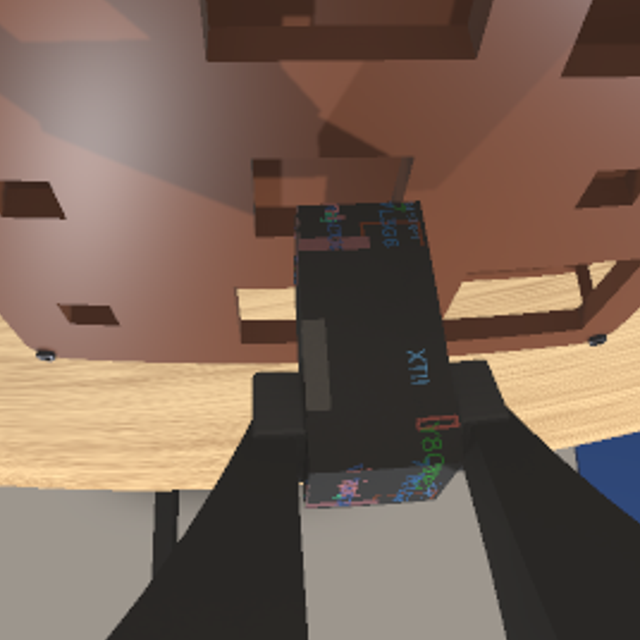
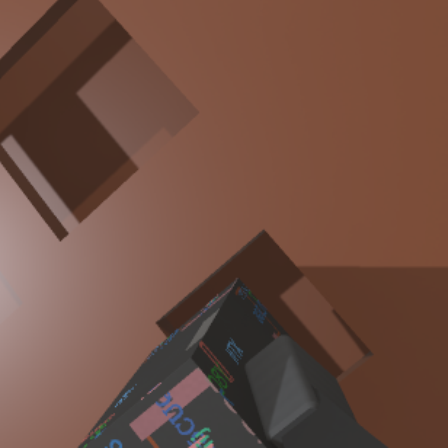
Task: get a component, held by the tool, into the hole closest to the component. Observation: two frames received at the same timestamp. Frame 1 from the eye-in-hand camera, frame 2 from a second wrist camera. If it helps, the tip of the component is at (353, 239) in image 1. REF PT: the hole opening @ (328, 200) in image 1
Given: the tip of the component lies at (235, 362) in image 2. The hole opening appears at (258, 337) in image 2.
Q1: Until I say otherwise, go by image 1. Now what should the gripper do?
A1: Tilt the component's tail end 7 degrees away from the viewer, pivoting on its tip. Move the component 4.3 mm to the left. Then guide it straight in.
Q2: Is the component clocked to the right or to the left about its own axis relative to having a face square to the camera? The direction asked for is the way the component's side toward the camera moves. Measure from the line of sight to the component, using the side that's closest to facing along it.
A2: Right
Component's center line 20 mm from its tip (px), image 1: (363, 332)
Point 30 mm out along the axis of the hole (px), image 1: (337, 344)
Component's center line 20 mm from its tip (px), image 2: (219, 401)
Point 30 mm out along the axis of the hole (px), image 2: (226, 370)
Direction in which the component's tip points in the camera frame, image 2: [0.31, 0.01, 0.95]
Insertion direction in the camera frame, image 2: [0.38, 0.11, 0.92]
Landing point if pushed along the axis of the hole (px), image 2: (244, 353)
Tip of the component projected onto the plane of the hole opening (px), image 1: (350, 198)
